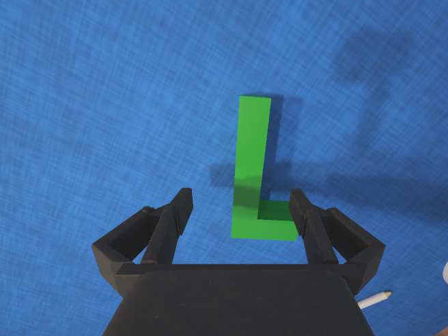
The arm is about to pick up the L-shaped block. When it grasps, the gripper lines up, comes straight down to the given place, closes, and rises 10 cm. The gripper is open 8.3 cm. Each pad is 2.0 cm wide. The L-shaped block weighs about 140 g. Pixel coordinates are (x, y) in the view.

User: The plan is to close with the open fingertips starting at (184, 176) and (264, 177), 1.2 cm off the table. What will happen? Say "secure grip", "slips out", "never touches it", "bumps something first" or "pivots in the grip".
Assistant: secure grip
